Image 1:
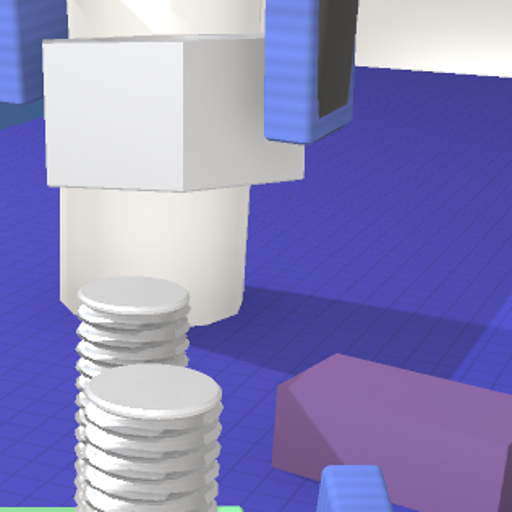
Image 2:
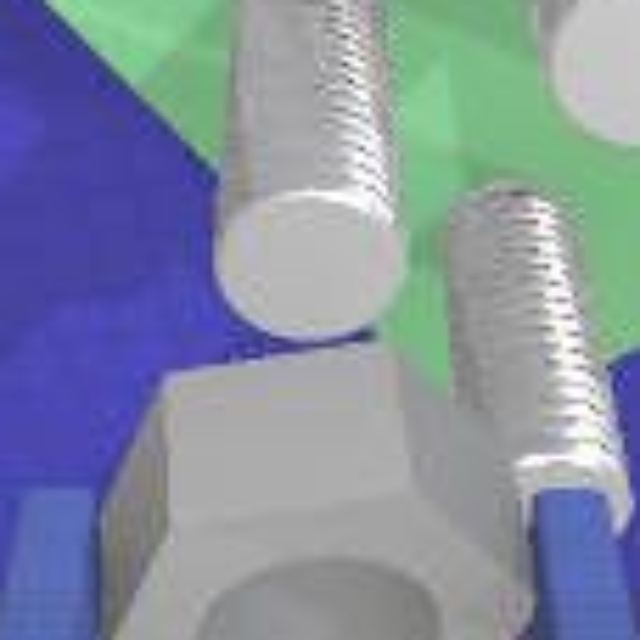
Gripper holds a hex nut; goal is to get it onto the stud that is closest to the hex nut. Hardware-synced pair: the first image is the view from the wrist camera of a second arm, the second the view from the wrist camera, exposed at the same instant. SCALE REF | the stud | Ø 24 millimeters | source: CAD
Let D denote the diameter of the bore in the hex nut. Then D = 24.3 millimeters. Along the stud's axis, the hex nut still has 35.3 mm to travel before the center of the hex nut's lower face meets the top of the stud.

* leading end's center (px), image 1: (169, 174)
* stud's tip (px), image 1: (153, 385)
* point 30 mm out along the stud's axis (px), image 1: (159, 209)
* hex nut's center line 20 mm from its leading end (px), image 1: (168, 40)
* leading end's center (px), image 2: (303, 483)
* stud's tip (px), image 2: (310, 270)
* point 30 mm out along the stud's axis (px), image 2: (309, 439)
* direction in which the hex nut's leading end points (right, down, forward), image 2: [-0.08, -0.74, 0.67]
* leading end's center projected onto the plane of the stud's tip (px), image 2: (304, 280)
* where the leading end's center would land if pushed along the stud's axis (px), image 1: (161, 384)

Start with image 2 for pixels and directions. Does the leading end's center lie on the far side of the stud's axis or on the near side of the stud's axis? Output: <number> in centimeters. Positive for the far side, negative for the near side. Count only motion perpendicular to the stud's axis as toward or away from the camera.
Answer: 0.15

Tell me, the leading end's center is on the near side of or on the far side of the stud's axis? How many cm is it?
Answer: far side, 0.15 cm

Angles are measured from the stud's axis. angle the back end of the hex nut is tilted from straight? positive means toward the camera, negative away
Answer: -3°

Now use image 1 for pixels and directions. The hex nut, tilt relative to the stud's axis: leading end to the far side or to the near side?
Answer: near side

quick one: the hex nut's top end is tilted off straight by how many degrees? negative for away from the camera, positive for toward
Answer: -5°

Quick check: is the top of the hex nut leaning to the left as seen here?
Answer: Yes.

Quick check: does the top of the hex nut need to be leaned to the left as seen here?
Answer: No.
